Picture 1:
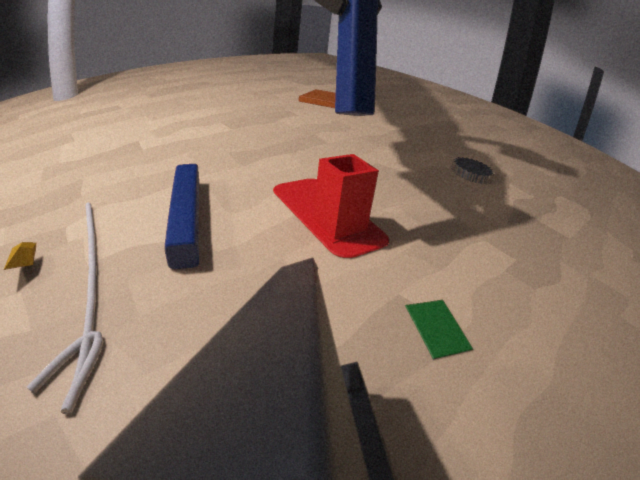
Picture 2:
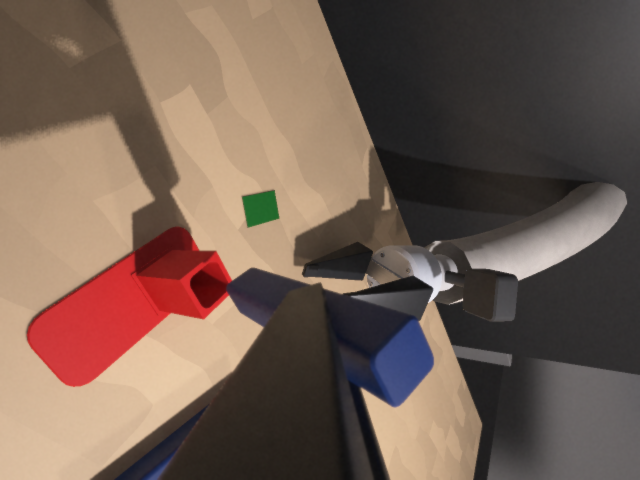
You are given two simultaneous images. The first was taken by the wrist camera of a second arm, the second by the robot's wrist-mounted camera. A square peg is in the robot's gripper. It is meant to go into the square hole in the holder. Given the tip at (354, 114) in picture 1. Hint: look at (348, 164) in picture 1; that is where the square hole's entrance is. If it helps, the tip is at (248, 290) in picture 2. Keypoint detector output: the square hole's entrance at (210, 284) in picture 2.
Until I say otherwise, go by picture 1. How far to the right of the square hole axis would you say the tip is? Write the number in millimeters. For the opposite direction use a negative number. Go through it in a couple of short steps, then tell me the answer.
Tip at (354, 114), square hole at (348, 164)
Gap along the axis ≈ 32.3 mm
Pushed straight in, it lands at (347, 163)
Its miss has a component of 1.4 px to the left
Scale that way ≈ 1.6 px/mm
Offset = 1.4 / 1.6 = 0.9 mm
Answer: -0.9
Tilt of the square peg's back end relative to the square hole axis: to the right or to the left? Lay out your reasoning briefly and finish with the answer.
Tip at (354, 114)
50 mm back along its center line: (357, 34)
If it were straight, that would be at (366, 31)
The difference has a component of 8.8 px to the left
At about 1.75 px/mm, that's 8.8 / 1.75 = 5.0 mm
Its back end leans asin(5.0 / 50) = 6° that way, so its tip points to the right
Answer: left
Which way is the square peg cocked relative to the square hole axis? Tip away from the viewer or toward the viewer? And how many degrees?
20° toward
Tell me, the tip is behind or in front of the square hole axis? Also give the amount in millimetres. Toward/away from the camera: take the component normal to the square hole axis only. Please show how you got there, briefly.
Picture 1: tip at (354, 114), square hole at (348, 164)
Picture 2: tip at (248, 290), square hole at (210, 284)
Let g be the gap along the axis, d the offset away from picture 1's camera, and s the offset to the right in picture 1
s ≈ -0.9 mm
In picture 1 it looks 30.1 mm out along the axis: 0.92 g + 0.39 d = 30.1
In picture 2 it looks 18.6 mm out along the axis: 0.6 g - 0.8 d - 0.06 s = 18.6
Solving: g = 32.3 mm, d = 1.0 mm
Answer: 1.0 mm behind
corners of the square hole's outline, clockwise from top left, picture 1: (325, 159), (352, 155), (372, 168), (344, 173)
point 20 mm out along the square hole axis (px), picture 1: (353, 134)
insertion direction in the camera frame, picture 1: [-0.10, 0.81, 0.58]
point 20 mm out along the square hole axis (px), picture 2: (233, 286)
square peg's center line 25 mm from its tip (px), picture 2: (269, 299)
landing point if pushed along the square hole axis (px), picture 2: (208, 286)
